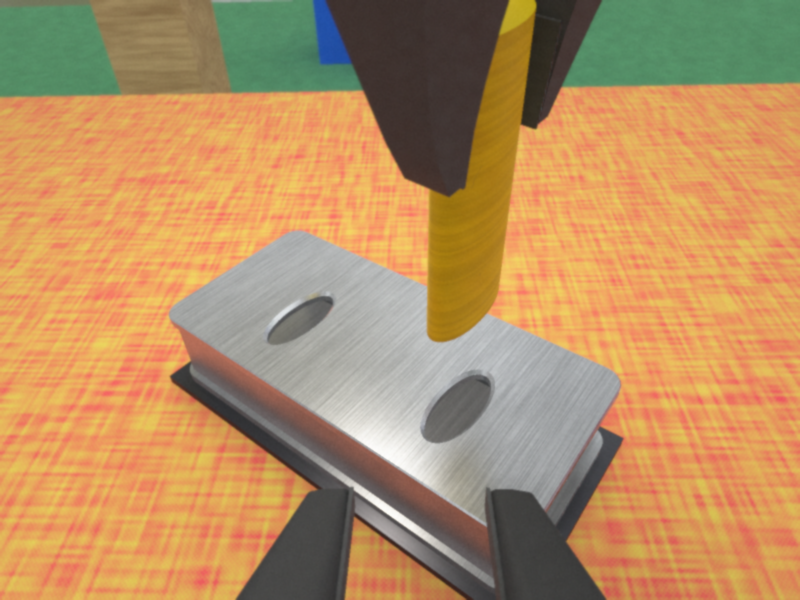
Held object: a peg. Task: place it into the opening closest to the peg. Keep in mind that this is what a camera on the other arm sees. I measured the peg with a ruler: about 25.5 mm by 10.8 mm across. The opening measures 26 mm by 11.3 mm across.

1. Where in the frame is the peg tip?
(464, 305)

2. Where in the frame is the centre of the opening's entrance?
(458, 404)

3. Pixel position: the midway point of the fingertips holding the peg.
(482, 149)

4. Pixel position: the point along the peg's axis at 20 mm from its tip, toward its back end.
(469, 230)

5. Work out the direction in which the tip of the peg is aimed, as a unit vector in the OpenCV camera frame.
[0.02, 0.73, 0.68]

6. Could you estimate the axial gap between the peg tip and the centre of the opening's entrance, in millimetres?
33.8

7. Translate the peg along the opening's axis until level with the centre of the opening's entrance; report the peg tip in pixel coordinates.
(458, 404)

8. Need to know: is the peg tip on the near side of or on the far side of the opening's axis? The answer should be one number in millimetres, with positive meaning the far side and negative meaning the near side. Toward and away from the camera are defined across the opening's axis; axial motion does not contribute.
-0.2

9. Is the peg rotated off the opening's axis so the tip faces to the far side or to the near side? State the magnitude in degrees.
3° to the far side

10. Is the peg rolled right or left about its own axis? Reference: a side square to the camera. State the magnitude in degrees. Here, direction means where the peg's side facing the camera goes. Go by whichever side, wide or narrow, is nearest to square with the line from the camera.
27° left

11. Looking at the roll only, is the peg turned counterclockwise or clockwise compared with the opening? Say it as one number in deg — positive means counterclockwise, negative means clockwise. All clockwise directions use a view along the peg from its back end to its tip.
3

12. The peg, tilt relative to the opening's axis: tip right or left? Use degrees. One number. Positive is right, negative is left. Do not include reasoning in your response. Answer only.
-1

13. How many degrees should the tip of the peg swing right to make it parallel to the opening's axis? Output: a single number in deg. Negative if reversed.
1
